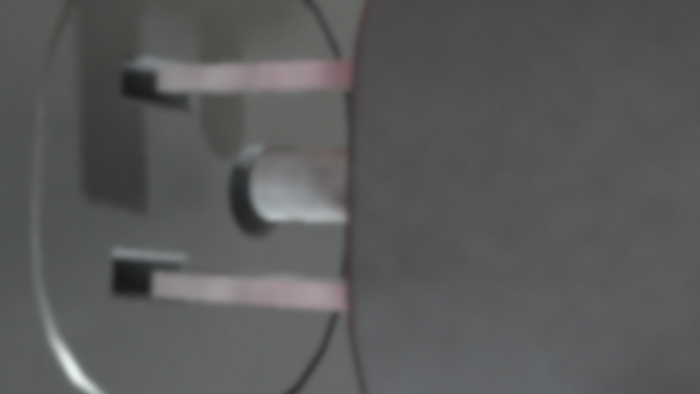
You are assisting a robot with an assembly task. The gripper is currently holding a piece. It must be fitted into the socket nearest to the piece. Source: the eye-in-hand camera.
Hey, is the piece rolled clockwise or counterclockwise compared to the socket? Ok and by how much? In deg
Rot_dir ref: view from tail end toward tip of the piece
4 deg counterclockwise
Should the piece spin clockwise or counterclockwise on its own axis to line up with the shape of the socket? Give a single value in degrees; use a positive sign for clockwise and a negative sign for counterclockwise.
4
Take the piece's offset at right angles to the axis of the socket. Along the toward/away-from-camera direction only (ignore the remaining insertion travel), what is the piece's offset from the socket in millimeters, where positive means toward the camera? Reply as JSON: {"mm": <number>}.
{"mm": 3.4}
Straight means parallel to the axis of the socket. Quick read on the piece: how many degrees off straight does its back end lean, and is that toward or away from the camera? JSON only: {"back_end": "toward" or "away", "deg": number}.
{"back_end": "away", "deg": 7}
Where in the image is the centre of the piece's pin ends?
(217, 182)
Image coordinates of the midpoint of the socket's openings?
(204, 185)
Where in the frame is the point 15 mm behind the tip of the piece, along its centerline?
(472, 186)
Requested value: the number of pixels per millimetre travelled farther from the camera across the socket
9.2
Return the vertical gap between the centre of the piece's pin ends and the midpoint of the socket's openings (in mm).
3.2
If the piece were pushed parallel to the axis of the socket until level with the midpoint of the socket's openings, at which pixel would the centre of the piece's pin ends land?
(173, 182)
